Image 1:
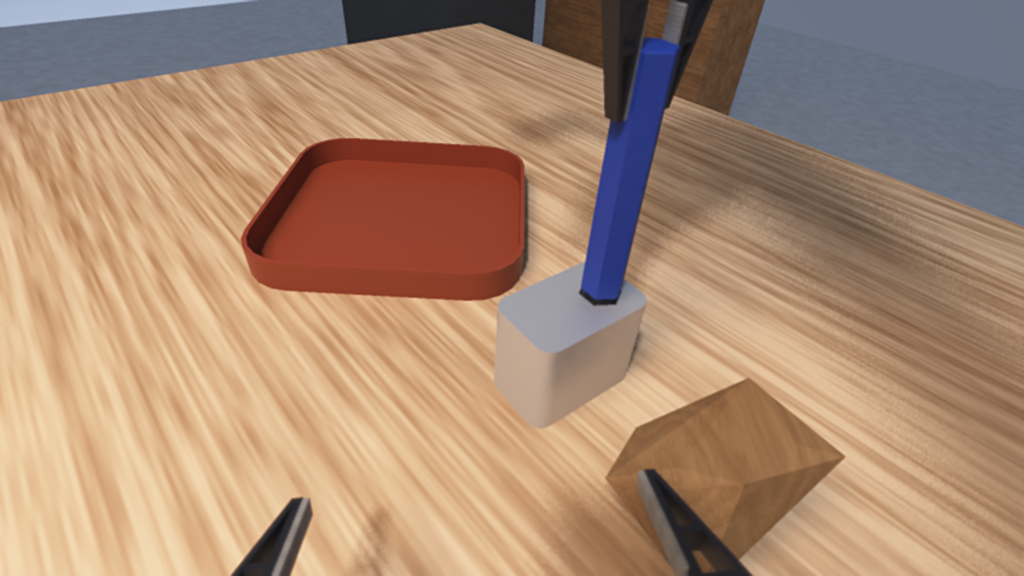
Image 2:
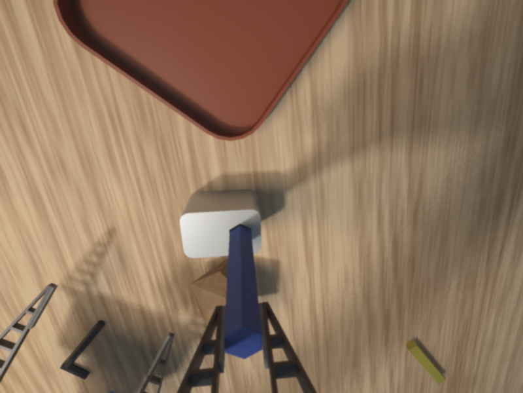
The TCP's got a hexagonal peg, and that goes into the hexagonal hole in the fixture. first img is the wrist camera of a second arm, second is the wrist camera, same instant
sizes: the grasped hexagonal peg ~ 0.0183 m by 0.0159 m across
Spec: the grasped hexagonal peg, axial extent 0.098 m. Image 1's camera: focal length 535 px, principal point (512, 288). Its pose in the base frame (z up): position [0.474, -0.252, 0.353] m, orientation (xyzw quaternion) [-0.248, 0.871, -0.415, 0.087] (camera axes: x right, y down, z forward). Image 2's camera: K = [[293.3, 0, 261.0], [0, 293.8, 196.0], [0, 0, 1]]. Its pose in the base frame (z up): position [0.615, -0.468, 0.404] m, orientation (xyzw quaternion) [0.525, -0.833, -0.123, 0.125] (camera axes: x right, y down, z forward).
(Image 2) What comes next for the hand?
It's lined up and straight, so slide it straight in.
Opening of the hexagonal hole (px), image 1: (600, 292)
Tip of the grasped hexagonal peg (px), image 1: (601, 287)
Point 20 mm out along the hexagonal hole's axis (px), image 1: (608, 254)
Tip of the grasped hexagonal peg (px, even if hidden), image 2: (240, 236)
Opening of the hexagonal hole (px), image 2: (240, 235)
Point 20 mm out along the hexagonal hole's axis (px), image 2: (240, 248)
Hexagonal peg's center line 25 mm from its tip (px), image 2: (241, 254)
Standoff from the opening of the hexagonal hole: 3 mm
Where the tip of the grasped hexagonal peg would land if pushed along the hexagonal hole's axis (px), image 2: (240, 235)
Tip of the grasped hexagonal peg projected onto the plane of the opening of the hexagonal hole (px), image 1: (600, 292)
